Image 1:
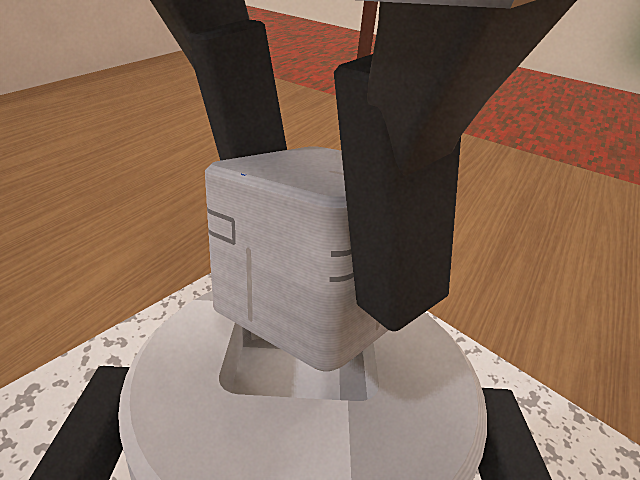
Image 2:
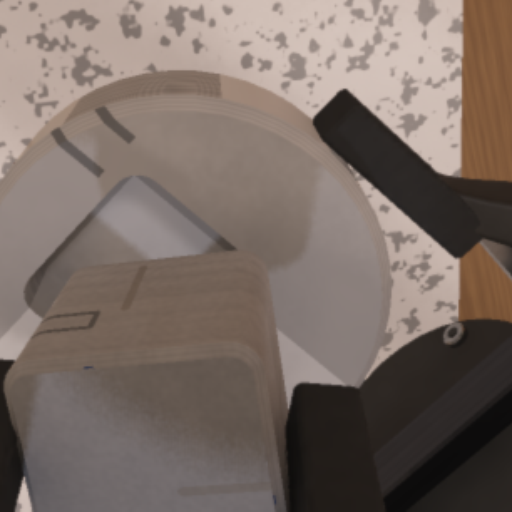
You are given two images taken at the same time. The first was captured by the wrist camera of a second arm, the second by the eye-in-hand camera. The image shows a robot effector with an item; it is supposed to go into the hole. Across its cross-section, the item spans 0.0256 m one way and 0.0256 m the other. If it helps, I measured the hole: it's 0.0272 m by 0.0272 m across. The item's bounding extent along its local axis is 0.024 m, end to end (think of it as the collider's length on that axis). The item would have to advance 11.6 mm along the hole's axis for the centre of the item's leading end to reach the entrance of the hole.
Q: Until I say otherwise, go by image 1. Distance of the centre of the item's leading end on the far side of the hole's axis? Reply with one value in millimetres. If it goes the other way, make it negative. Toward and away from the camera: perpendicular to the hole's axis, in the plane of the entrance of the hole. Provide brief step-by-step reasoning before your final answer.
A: Image 1: leading end at [316, 309], hole at [302, 340]
Image 2: leading end at [179, 347], hole at [145, 289]
Let g be the gap along the axis, d the offset away from image 1's camera, and s the offset to the right in image 1
s ≈ 2.2 mm
In image 1 it looks 5.2 mm out along the axis: 0.75 g + 0.67 d - 0.01 s = 5.2
In image 2 it looks 6.5 mm out along the axis: 0.49 g - 0.47 d - 0.73 s = 6.5
Solving: g = 11.6 mm, d = -5.2 mm
Answer: -5.2

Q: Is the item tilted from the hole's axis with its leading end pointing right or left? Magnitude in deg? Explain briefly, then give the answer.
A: Leading end at [316, 309]
20 mm back along its center line: [322, 192]
If it were straight, that would be at [324, 197]
The difference has a component of 2.8 px left
At about 6.86 px/mm, that's 2.8 / 6.86 = 0.4 mm
Its tail end leans asin(0.4 / 20) = 1° that way, so its leading end points right
Answer: right, 1°

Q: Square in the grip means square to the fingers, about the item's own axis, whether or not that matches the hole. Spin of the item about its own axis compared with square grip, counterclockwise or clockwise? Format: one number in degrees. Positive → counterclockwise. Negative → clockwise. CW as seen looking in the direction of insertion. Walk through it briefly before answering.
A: Across its leading end, its midline runs from [267, 285] to [377, 337]
Square in the fingers, that would run from [279, 281] to [364, 344]
So it's rolled about 14° counterclockwise
Answer: 14

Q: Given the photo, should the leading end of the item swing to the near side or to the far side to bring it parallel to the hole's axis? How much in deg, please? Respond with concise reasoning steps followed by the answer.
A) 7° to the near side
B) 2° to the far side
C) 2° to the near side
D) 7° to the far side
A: If it were straight, the item would be seen about 52° from end-on
It's seen about 59° from end-on
Its tail end leans 59 - 52 = 7° to the far side, so its leading end points to the near side
Answer: D

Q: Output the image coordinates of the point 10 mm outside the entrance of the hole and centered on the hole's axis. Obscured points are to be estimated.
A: [304, 297]

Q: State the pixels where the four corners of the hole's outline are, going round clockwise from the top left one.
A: [243, 294], [368, 301], [381, 402], [213, 392]

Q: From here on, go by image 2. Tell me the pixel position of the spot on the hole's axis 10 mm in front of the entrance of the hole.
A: [139, 328]

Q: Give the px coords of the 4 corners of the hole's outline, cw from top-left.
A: [134, 163], [278, 283], [154, 403], [12, 296]

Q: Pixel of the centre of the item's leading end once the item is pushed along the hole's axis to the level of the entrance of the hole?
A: [182, 301]

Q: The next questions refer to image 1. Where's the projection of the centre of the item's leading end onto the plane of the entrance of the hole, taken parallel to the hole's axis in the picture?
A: [313, 361]

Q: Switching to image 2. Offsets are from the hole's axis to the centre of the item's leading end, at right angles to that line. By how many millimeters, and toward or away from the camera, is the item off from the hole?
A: 1.2 mm away from the camera.

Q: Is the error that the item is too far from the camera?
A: Yes

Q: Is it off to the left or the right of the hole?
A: right

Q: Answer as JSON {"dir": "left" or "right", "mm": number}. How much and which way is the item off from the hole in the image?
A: {"dir": "right", "mm": 5.5}
